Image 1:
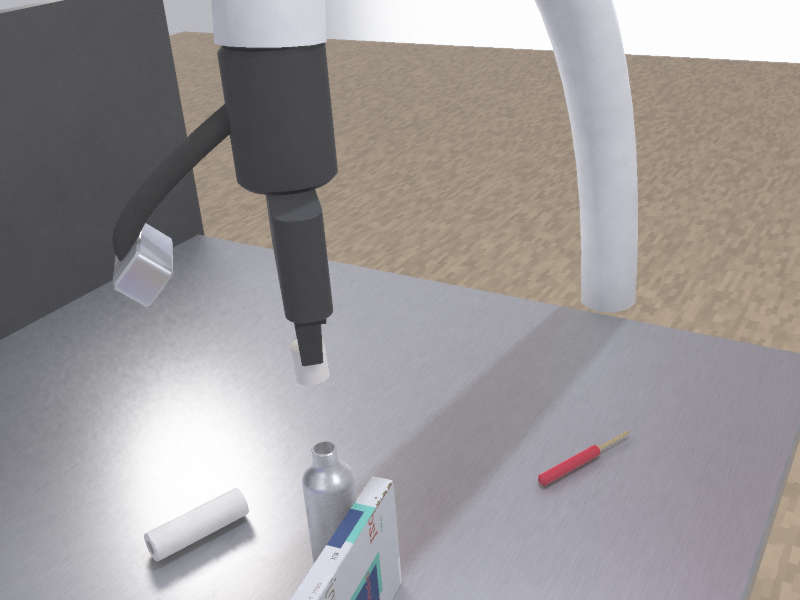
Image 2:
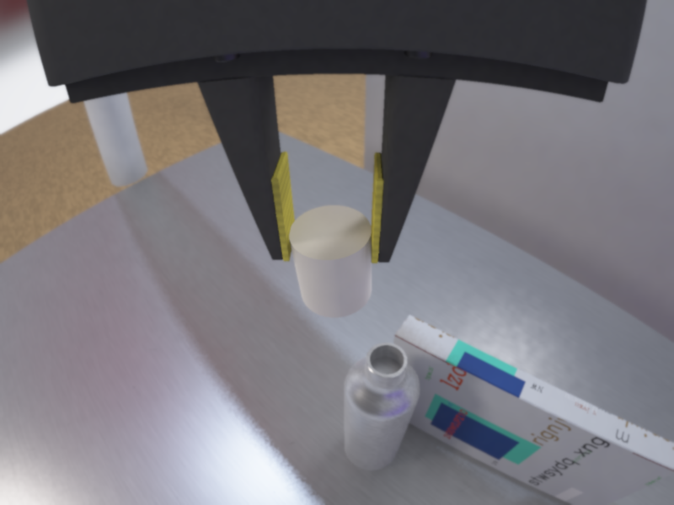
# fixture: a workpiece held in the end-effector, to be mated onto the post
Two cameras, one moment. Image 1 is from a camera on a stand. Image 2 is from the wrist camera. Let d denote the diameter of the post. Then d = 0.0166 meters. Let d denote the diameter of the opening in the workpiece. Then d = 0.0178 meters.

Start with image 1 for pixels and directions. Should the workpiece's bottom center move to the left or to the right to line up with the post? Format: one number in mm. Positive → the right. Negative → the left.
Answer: 1.5
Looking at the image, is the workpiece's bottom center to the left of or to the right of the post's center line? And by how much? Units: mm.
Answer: 1.5 mm left
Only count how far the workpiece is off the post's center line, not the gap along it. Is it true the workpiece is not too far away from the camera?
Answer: No
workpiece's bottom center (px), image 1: (312, 377)
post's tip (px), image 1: (324, 448)
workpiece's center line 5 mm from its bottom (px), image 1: (311, 370)
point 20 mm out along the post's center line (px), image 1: (320, 422)
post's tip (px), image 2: (387, 359)
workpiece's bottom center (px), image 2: (336, 289)
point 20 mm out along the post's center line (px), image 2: (391, 330)
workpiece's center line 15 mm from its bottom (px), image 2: (332, 255)
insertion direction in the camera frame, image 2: [0.01, 0.73, 0.68]
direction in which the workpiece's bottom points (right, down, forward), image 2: [0.06, 0.71, 0.70]
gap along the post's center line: 42.0 mm
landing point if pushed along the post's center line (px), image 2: (338, 359)
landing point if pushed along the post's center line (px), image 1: (319, 431)
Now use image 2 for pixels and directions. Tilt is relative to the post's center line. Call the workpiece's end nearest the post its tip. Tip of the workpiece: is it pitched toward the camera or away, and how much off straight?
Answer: Away, 2°
